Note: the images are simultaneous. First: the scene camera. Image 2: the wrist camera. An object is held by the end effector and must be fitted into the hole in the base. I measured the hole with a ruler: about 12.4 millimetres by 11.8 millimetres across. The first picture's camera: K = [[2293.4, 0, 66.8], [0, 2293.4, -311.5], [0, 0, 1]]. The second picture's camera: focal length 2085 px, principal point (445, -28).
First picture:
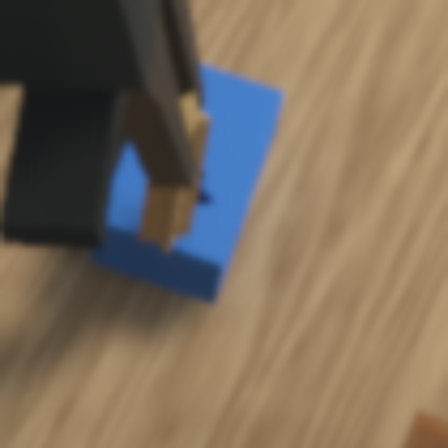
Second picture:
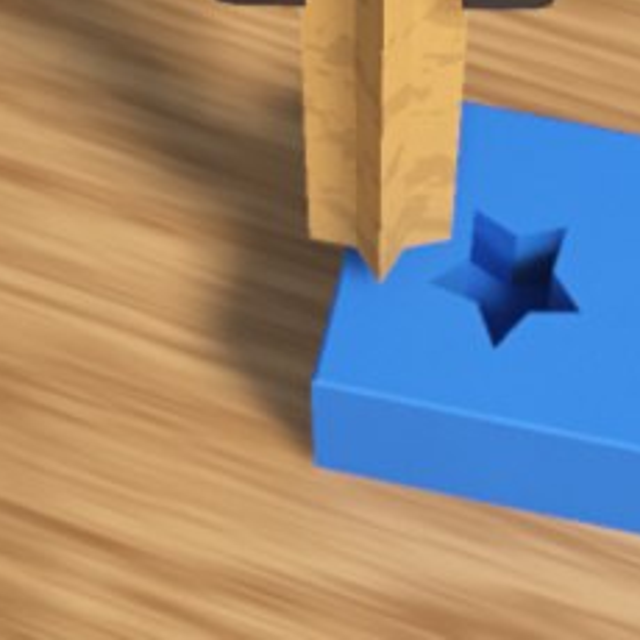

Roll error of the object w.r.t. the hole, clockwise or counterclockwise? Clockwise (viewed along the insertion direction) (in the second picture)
Counterclockwise

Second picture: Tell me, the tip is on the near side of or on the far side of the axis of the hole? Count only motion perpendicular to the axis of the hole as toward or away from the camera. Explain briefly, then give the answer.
The second picture: tip at (380, 221), hole at (509, 275)
The first picture: tip at (162, 230), hole at (186, 192)
Let g be the gap along the axis, d the offset away from the second picture's camera, and s the offset to the right in the second picture
s ≈ -10.5 mm
In the second picture it looks 2.8 mm out along the axis: 0.44 g + 0.89 d + 0.06 s = 2.8
In the first picture it looks -3.5 mm across the axis (right is positive): -1.0 d + 0.03 s = -3.5
Solving: g = 1.4 mm, d = 3.2 mm
Answer: Far side

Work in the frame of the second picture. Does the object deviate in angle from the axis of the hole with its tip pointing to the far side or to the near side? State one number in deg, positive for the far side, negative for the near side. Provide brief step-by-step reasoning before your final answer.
Tip at (380, 221)
30 mm back along its center line: (383, 16)
If it were straight, that would be at (383, 15)
The difference has a component of 0.4 px to the near side
At about 12.36 px/mm, that's 0.4 / 12.36 = 0.0 mm
Its back end leans asin(0.0 / 30) = 0° that way
Answer: 0

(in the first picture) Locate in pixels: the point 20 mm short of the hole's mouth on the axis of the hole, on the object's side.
(194, 143)

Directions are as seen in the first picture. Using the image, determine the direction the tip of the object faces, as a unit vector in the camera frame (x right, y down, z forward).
[-0.05, 0.65, 0.76]

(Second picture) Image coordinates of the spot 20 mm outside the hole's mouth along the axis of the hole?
(525, 151)

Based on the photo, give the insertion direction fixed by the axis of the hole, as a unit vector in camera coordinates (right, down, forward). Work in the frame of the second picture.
[-0.03, 0.56, 0.83]

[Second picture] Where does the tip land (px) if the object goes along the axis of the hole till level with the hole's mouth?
(380, 229)

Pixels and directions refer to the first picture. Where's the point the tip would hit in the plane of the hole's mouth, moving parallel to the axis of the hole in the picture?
(161, 233)
